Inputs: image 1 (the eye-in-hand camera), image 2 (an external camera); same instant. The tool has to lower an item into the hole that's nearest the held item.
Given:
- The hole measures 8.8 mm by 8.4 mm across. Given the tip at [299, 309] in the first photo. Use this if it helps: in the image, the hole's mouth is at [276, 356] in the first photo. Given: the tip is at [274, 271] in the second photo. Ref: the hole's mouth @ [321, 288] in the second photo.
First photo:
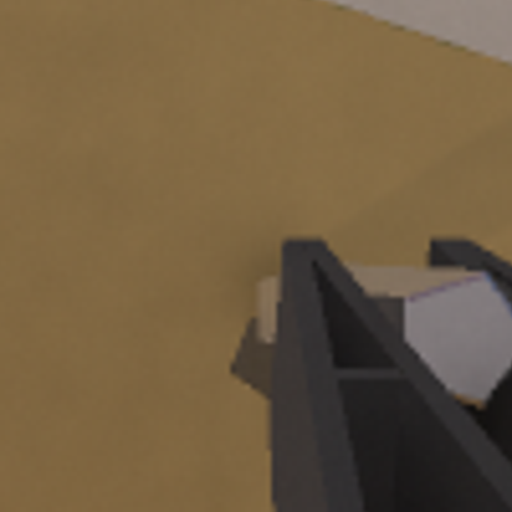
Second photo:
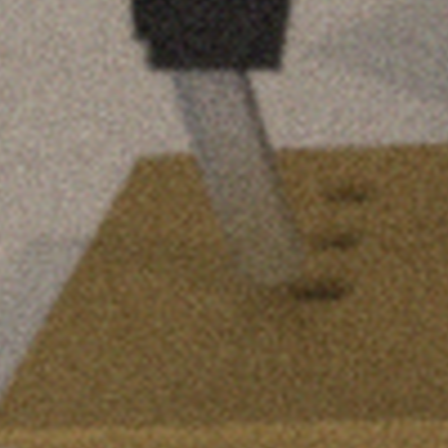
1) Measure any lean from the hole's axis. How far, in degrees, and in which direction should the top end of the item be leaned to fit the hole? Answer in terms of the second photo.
12° to the right

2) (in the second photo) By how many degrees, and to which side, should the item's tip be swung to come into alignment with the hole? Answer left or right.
12 degrees, left

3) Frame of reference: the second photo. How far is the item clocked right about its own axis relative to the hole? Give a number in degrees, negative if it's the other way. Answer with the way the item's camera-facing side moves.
18

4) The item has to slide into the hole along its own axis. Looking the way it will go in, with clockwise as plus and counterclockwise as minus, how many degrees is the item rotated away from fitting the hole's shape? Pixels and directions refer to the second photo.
-18°

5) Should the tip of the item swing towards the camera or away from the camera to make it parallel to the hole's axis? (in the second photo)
towards

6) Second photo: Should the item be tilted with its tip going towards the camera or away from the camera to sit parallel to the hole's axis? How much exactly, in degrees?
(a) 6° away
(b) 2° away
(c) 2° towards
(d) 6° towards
d

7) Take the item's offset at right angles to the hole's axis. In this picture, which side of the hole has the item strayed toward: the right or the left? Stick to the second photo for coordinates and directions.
It has strayed toward the left.

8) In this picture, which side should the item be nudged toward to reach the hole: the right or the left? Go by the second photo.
It should be nudged toward the right.
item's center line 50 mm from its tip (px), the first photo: [446, 336]
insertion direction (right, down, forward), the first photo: [-0.04, -0.27, 0.96]
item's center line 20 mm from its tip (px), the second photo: [223, 117]
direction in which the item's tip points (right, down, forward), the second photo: [0.27, 0.80, 0.53]
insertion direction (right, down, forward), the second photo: [0.07, 0.89, 0.45]
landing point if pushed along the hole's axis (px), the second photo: [276, 291]
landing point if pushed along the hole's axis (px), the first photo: [292, 302]
